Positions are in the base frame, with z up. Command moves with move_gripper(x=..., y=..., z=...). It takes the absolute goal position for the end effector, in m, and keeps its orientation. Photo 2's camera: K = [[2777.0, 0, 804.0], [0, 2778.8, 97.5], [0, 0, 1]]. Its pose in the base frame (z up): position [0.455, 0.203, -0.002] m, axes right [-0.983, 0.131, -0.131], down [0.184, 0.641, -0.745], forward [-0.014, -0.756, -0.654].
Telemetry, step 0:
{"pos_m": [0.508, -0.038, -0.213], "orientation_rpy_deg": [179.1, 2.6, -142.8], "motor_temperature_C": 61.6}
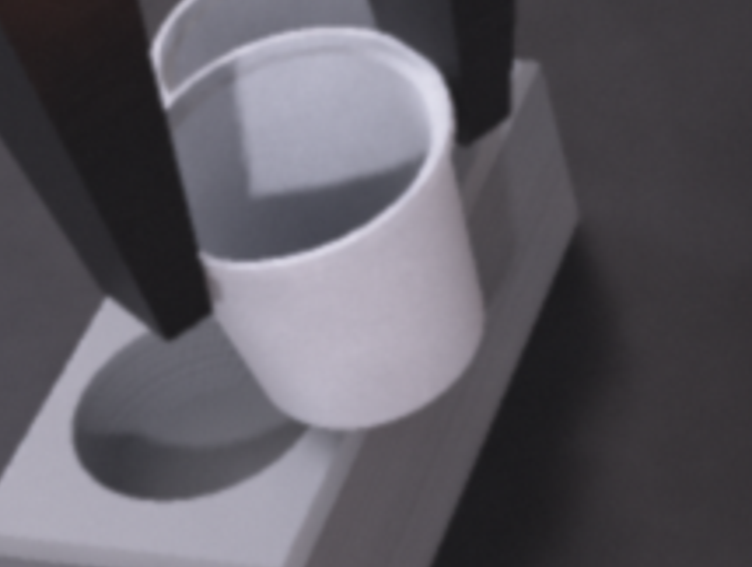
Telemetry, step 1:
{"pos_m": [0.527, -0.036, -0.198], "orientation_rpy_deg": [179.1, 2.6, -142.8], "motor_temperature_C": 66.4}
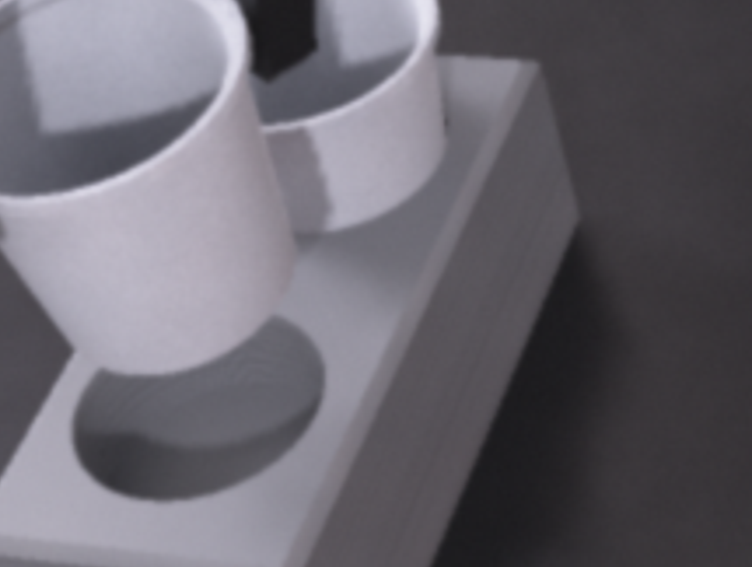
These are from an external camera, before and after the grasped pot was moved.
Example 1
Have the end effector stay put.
move_gripper(x=0.527, y=-0.036, z=-0.198)

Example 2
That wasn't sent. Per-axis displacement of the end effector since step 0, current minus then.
[0.019, 0.002, 0.015]
